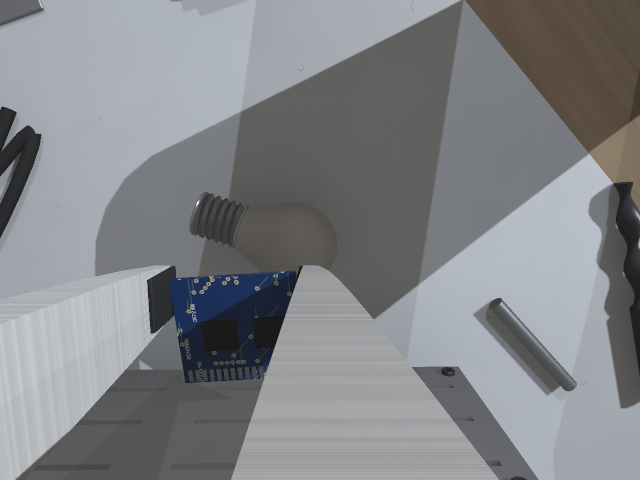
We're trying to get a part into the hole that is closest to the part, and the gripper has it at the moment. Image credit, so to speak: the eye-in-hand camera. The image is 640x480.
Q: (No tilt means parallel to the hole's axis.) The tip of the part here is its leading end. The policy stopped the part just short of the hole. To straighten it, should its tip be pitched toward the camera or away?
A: Its tip should be pitched toward the camera.
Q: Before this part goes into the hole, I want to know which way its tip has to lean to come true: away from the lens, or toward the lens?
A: Toward the lens
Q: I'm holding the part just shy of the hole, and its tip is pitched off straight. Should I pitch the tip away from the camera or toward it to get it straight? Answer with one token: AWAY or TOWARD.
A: TOWARD
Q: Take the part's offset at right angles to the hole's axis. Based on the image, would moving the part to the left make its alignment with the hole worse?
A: Yes
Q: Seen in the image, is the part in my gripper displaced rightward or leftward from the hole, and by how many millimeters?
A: Leftward, 1.0 mm
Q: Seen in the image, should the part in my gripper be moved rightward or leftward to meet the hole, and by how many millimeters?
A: Rightward, 1.0 mm
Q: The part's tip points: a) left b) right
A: b
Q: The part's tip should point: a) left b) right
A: a
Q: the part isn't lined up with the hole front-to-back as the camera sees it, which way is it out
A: forward, toward the camera
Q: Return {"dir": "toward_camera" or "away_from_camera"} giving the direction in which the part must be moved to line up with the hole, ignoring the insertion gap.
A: {"dir": "away_from_camera"}
